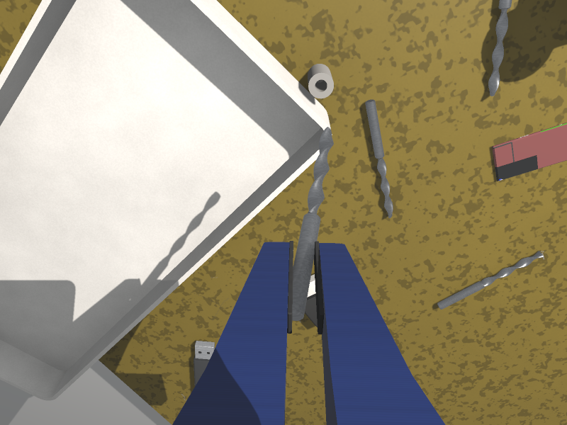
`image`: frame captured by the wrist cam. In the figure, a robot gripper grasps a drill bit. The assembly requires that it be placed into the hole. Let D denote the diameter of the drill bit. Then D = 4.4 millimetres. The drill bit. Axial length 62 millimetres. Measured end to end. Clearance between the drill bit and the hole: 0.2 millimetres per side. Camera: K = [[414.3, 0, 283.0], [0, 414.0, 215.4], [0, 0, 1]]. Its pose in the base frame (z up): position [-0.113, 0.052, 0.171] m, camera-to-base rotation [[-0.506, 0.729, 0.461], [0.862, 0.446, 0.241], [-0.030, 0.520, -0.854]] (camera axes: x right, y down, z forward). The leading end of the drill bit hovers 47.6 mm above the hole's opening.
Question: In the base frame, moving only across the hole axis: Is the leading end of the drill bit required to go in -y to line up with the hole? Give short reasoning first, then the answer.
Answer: Move right ≈ -0.1 mm, along [-0.51, 0.86, 0.00]
Move down in the image ≈ -2.2 mm, along [0.86, 0.51, 0.00]
y: -0.1 × 0.86 + -2.2 × 0.51 = -1.2 mm
Final answer: yes

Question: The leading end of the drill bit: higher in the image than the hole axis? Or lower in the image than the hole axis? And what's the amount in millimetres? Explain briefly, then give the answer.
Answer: Leading end at [328, 132], hole at [321, 85]
Gap along the axis ≈ 47.6 mm
Pushed straight in, it lands at [321, 91]
Its miss has a component of 5.7 px down in the image
Scale that way ≈ 2.53 px/mm
Offset = 5.7 / 2.53 = 2.3 mm
Final answer: 2.3 mm lower

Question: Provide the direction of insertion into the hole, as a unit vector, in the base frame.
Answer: [0.00, 0.00, -1.00]

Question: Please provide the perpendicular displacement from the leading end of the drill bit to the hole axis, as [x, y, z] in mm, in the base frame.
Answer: [-1.9, -1.2, 0.0]

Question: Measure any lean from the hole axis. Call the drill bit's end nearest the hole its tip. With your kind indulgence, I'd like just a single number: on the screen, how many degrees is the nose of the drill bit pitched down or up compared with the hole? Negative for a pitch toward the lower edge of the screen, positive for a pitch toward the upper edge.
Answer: +19°

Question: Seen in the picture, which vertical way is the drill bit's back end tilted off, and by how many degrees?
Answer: Down, 19°

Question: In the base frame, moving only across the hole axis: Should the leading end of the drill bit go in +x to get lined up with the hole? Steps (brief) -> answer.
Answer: Move right ≈ -0.1 mm, along [-0.51, 0.86, 0.00]
Move down in the image ≈ -2.2 mm, along [0.86, 0.51, 0.00]
x: -0.1 × -0.51 + -2.2 × 0.86 = -1.8 mm
Final answer: no

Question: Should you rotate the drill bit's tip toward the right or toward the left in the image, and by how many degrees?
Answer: Toward the left, 9°

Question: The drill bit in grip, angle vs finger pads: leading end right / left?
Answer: right

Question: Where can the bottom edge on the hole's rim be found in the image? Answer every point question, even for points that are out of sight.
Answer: [320, 92]

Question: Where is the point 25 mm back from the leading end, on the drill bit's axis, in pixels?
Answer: [317, 192]

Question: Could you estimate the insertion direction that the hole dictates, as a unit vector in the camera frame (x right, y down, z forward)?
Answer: [0.03, -0.52, 0.85]

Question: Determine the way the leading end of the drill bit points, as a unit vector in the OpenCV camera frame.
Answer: [0.19, -0.76, 0.62]
